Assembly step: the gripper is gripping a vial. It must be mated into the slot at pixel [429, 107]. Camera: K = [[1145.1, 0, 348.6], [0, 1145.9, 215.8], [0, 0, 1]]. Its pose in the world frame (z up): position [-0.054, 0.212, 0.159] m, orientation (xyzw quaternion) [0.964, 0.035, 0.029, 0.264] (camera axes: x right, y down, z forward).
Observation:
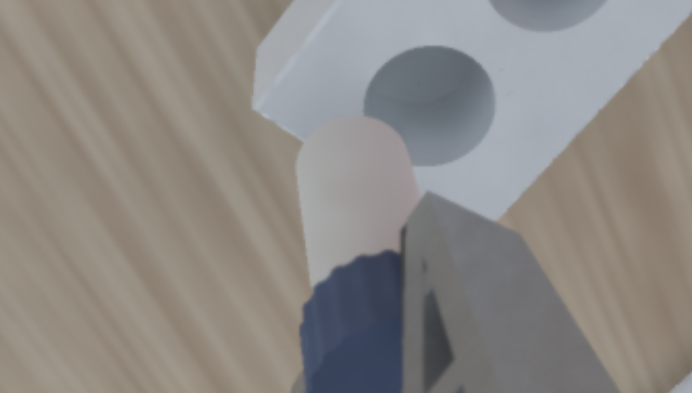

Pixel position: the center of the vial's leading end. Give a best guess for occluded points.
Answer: (351, 162)

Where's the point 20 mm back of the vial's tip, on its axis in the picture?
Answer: (370, 246)

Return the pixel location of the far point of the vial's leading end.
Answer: (359, 205)

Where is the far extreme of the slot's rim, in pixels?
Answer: (437, 165)

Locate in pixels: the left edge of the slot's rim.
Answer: (363, 118)

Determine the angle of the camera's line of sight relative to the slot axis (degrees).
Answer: 26

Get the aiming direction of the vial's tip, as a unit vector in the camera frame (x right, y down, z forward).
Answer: [-0.10, -0.52, 0.85]

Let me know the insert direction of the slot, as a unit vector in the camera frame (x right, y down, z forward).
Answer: [-0.04, -0.51, 0.86]

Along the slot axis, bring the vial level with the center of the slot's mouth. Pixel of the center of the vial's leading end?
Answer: (349, 138)

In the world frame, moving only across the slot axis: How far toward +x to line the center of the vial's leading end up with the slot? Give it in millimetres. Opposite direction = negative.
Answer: 10.2

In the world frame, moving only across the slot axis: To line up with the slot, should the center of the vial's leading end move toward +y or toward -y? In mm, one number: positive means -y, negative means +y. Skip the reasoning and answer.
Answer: -5.3

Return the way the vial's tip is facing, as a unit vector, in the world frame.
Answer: [-0.07, 0.01, -1.00]

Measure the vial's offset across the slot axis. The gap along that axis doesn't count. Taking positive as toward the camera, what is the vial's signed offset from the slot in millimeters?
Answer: -2.7 mm

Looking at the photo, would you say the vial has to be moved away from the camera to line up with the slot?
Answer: No

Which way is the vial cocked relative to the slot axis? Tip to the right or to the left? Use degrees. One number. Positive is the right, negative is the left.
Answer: -4

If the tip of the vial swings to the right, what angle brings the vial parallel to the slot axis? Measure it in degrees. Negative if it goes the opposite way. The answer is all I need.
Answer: 4

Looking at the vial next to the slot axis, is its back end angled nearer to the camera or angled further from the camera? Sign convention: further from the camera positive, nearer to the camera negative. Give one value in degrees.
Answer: 1

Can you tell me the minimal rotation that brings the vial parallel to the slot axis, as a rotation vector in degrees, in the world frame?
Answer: [-1, -4, 0]

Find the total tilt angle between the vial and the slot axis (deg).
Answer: 4
